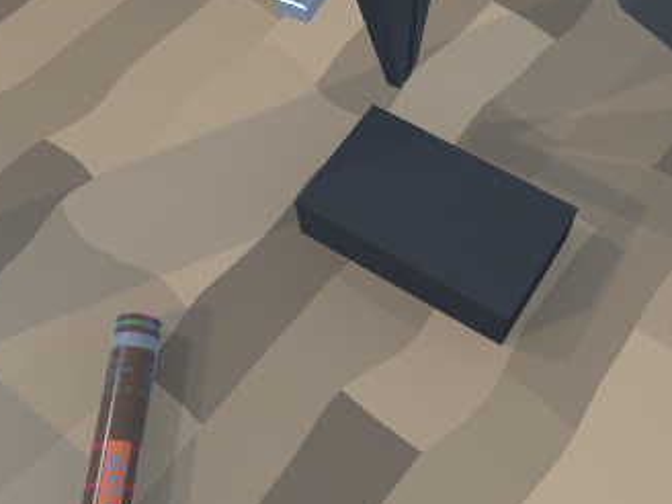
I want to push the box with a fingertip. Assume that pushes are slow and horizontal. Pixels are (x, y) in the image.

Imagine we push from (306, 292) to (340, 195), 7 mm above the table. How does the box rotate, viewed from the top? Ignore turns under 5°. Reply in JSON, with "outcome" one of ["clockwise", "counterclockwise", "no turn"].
{"outcome": "clockwise"}
